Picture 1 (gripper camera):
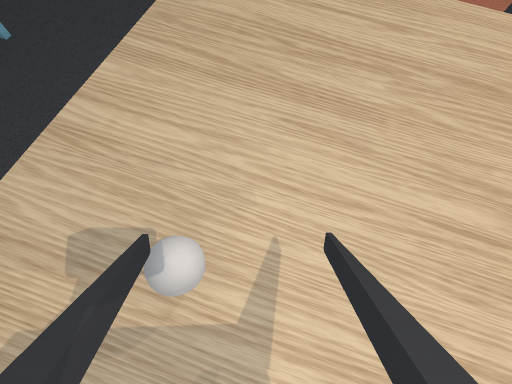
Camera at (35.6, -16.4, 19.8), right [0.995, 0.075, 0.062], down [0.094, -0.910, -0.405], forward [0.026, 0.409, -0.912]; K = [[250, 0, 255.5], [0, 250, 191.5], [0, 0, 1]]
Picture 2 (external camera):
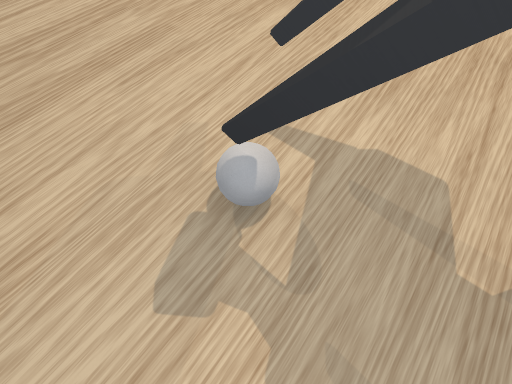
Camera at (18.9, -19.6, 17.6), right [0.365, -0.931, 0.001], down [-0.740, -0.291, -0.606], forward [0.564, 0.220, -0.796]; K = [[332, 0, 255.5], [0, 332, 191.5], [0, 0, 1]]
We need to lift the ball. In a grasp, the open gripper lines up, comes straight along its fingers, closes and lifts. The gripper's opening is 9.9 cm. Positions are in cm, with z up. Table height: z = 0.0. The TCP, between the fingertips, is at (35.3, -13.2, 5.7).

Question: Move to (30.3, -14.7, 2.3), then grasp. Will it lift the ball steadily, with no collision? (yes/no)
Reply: yes

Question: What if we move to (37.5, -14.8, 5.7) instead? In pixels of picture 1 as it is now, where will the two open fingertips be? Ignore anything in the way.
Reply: (184, 276) and (365, 273)

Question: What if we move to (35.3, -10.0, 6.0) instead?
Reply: (161, 188) and (323, 188)

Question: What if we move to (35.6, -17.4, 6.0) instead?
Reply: (131, 329) and (335, 322)

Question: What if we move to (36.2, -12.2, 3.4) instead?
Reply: (179, 236) and (327, 235)

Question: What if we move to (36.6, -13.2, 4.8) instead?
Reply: (177, 247) and (341, 246)

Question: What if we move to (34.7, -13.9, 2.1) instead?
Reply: (155, 263) and (300, 261)

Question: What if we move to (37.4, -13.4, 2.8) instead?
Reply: (195, 257) and (341, 255)

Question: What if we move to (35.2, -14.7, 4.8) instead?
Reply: (145, 271) and (318, 268)
